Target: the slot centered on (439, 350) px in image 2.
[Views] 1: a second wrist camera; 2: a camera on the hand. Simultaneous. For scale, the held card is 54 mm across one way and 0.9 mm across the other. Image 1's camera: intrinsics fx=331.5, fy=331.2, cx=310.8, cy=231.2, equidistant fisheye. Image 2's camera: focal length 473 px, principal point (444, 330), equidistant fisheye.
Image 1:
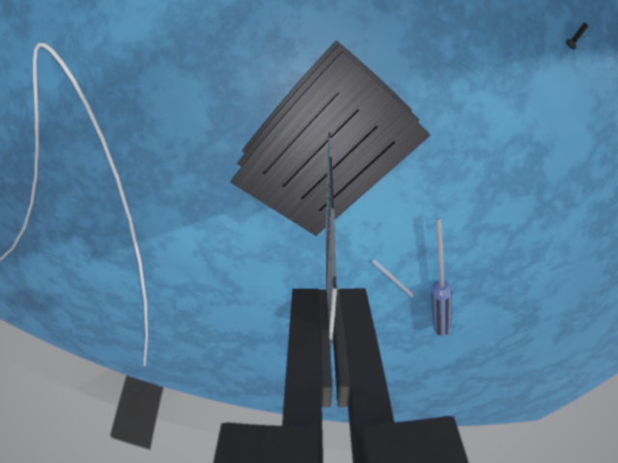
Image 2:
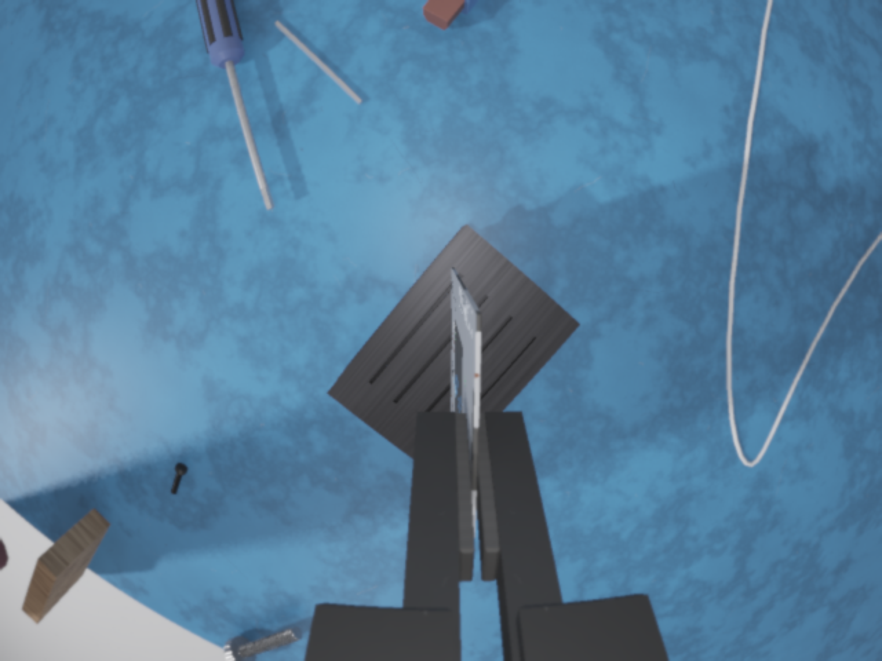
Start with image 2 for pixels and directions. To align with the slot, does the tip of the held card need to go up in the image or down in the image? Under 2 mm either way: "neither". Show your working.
Tip at (452, 343), slot at (439, 350)
Gap along the axis ≈ 10.8 mm
Pushed straight in, it lands at (451, 337)
Its miss has a component of 13.3 px up in the image
Scale that way ≈ 2.59 px/mm
Offset = 13.3 / 2.59 = 5.1 mm
Answer: Down

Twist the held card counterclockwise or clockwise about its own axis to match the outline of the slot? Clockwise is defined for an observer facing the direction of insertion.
Clockwise

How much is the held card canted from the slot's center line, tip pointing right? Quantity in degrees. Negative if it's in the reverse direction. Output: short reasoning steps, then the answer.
Tip at (452, 343)
50 mm back along its center line: (462, 392)
If it were straight, that would be at (455, 388)
The difference has a component of 6.4 px right
At about 3.98 px/mm, that's 6.4 / 3.98 = 1.6 mm
Its rear end leans asin(1.6 / 50) = 2° that way, so its tip points left
Answer: -2

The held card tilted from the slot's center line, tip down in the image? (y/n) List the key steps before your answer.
Tip at (452, 343)
50 mm back along its center line: (462, 392)
If it were straight, that would be at (455, 388)
The difference has a component of 5.0 px down in the image
At about 3.77 px/mm, that's 5.0 / 3.77 = 1.3 mm
Its rear end leans asin(1.3 / 50) = 1° that way, so its tip points up in the image
Answer: No
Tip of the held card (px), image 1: (327, 184)
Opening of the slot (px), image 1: (337, 164)
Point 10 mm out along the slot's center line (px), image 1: (338, 174)
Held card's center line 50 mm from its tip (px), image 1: (329, 260)
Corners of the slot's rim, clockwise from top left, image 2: (483, 295), (487, 298), (397, 402), (393, 399)
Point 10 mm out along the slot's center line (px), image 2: (439, 357)
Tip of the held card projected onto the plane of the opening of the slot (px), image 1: (327, 173)

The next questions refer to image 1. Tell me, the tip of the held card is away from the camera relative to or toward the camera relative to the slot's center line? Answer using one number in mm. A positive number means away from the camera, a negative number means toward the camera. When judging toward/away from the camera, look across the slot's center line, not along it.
+4.5

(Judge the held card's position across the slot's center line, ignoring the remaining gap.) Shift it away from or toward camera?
Toward
